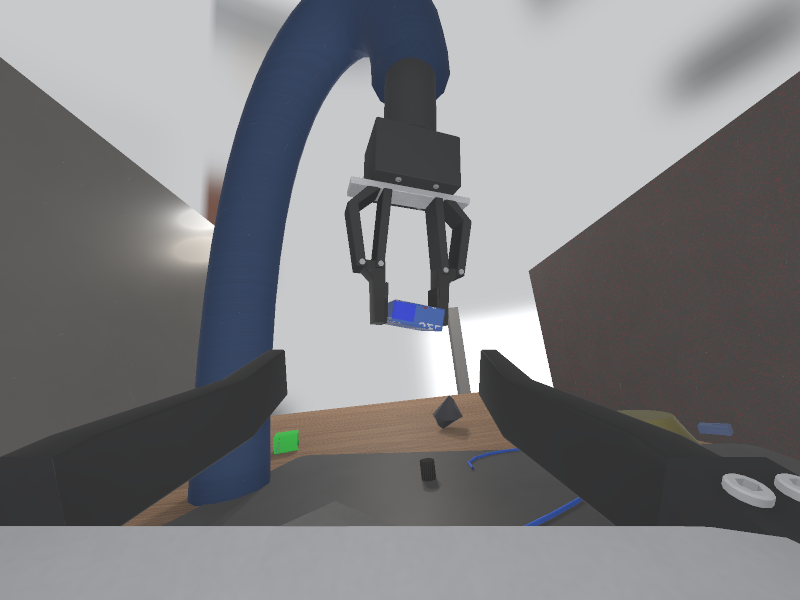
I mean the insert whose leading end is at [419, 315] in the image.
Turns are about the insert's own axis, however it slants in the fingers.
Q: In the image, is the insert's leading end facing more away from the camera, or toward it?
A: toward
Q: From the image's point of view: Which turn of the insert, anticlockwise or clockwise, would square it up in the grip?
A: anticlockwise
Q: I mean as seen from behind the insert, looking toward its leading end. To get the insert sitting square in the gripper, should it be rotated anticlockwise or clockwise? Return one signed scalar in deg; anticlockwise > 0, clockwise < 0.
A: -8
